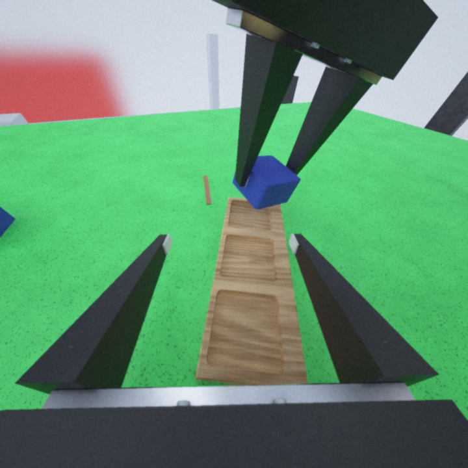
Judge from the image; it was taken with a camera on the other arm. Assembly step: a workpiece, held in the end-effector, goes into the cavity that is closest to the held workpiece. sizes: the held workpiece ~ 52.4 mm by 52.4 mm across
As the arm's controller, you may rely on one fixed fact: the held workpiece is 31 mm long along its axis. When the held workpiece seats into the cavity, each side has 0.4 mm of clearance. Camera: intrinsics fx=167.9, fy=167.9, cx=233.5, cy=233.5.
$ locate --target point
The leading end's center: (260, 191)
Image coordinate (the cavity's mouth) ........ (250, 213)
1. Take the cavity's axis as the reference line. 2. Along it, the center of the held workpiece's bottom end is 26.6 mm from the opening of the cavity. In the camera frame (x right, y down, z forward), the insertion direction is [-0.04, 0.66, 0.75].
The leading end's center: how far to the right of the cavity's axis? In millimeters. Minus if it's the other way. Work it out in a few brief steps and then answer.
Leading end at (260, 191), cavity at (250, 213)
Gap along the axis ≈ 26.6 mm
Pushed straight in, it lands at (256, 209)
Its miss has a component of 5.5 px to the right
Scale that way ≈ 0.77 px/mm
Offset = 5.5 / 0.77 = 7.1 mm
So: 7.1

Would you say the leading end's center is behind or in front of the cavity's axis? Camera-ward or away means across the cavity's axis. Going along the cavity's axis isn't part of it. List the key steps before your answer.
Leading end at (260, 191), cavity at (250, 213)
Gap along the axis ≈ 26.6 mm
Pushed straight in, it lands at (256, 209)
Its miss has a component of 5.6 px away from the viewer
Scale that way ≈ 0.5 px/mm
Offset = 5.6 / 0.5 = 11.2 mm
So: behind

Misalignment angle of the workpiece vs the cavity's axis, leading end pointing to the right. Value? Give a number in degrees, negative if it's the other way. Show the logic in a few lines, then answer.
Leading end at (260, 191)
30 mm back along its center line: (269, 169)
If it were straight, that would be at (264, 168)
The difference has a component of 5.6 px to the right
At about 0.94 px/mm, that's 5.6 / 0.94 = 6.0 mm
Its rear end leans asin(6.0 / 30) = 12° that way, so its leading end points to the left
So: -12

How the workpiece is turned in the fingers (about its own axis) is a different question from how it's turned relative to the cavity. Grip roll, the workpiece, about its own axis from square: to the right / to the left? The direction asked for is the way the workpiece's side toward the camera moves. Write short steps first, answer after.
Across its leading end, its midline runs from (247, 179) to (273, 206)
Square in the fingers, that would run from (250, 179) to (271, 206)
So it's rolled about 8° to the right
So: right

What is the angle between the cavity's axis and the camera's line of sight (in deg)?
49°

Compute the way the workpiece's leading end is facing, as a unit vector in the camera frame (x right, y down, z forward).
[-0.24, 0.63, 0.73]
